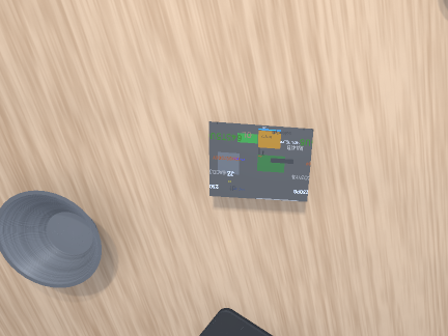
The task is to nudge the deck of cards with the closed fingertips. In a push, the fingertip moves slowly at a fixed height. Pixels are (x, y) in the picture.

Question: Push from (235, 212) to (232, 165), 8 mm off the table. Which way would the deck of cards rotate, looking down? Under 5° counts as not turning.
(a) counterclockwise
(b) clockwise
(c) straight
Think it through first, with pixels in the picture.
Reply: In the picture, it goes mostly up.
The center of mass is at (260, 163).
The push's line passes left of the center of mass.
Pushing up, left of the center of mass, turns it clockwise.
Answer: b
